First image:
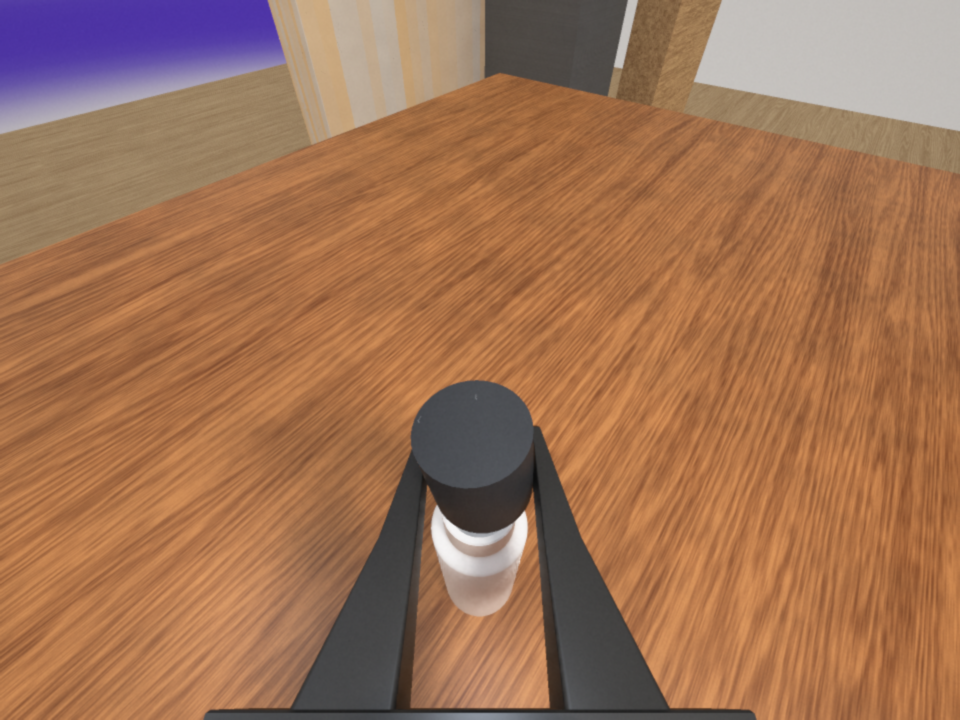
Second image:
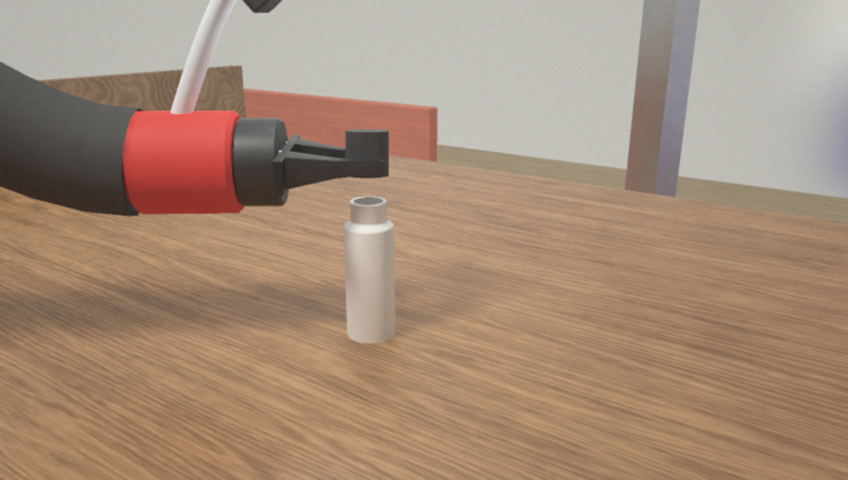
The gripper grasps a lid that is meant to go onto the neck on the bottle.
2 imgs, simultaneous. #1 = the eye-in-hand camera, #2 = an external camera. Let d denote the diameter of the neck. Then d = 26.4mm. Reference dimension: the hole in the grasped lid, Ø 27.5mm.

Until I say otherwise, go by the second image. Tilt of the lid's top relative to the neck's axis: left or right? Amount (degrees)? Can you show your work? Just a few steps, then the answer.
Leading end at (367, 175)
30 mm back along its center line: (367, 132)
If it were straight, that would be at (366, 133)
The difference has a component of 0.4 px right
At about 1.44 px/mm, that's 0.4 / 1.44 = 0.3 mm
Its top leans asin(0.3 / 30) = 1° that way, so its leading end points left
So: 1° right
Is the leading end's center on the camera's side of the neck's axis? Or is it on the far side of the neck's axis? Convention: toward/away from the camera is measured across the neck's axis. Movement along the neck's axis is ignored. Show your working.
The second image: leading end at (367, 175), neck at (368, 200)
The first image: leading end at (483, 482), neck at (479, 504)
Let g be the gap along the axis, d the offset away from the second image's camera, and s the offset to the right in the second image
s ≈ -0.1 mm
In the second image it looks 17.9 mm out along the axis: 0.97 g + 0.26 d = 17.9
In the first image it looks 1.1 mm across the axis (right is positive): -1.0 d - 0.03 s = 1.1
Solving: g = 18.7 mm, d = -1.1 mm
So: camera's side
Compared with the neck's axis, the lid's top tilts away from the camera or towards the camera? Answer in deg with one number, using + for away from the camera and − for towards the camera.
6
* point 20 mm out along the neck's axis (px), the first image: (479, 480)
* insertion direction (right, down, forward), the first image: [0.00, 0.65, 0.76]
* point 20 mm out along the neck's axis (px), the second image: (367, 173)
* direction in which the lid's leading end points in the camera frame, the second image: [-0.01, 0.97, 0.24]
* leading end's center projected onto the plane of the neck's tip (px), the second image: (368, 201)
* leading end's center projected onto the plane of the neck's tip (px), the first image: (482, 505)
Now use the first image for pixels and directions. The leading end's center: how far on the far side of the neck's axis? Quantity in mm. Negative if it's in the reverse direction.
-0.1
